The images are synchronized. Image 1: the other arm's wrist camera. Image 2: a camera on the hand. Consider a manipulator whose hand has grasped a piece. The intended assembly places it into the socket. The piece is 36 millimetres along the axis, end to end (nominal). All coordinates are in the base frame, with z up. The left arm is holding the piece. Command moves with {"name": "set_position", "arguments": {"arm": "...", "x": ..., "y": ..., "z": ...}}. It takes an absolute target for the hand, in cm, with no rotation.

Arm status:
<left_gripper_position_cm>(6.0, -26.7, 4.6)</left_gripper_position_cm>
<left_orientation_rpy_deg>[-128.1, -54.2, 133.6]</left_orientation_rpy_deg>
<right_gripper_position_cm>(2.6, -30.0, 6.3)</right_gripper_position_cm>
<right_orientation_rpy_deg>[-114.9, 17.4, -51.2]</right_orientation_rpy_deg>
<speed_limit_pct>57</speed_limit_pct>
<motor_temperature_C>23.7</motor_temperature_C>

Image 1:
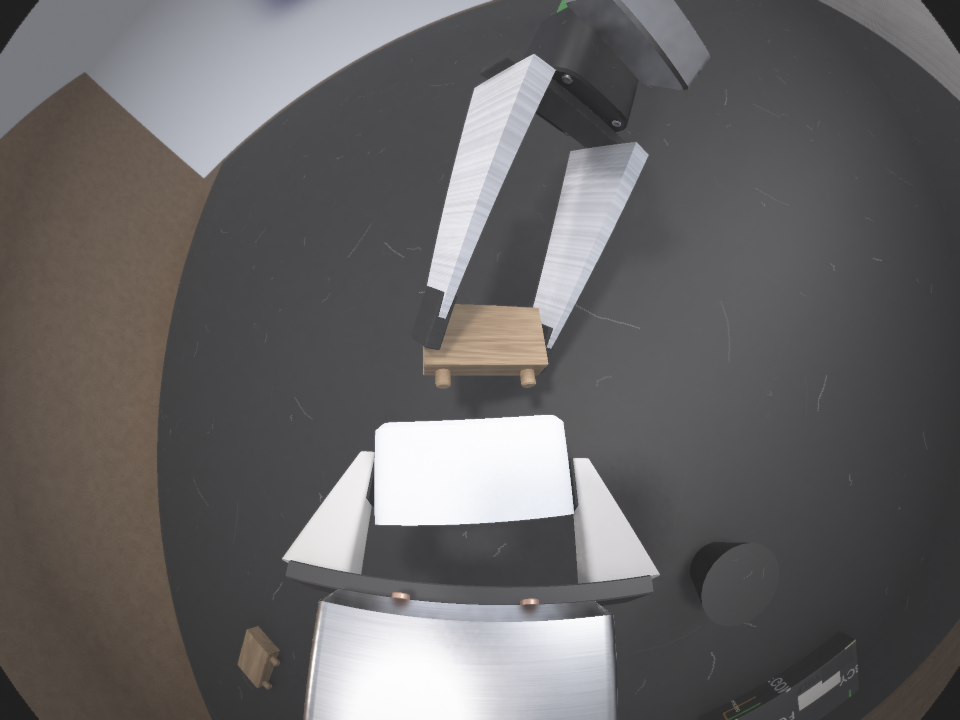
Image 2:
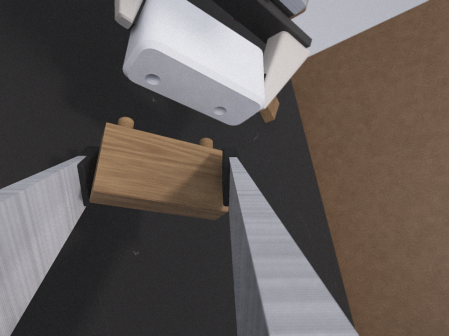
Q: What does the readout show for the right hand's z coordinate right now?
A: 6.3 cm
